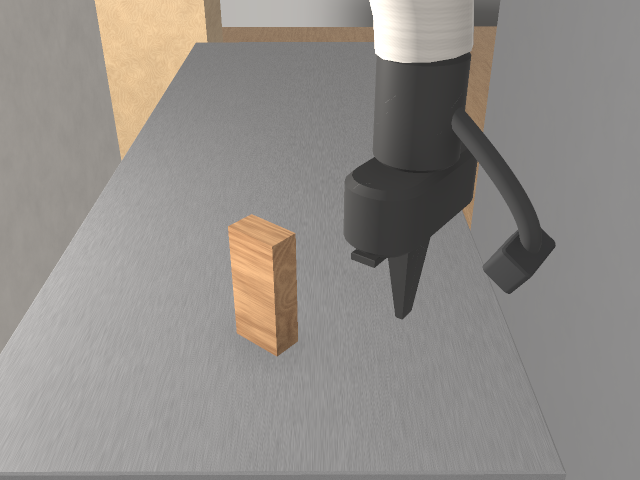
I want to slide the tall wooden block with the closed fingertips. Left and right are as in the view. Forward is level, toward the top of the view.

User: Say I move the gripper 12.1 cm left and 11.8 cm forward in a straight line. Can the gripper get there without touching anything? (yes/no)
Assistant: no
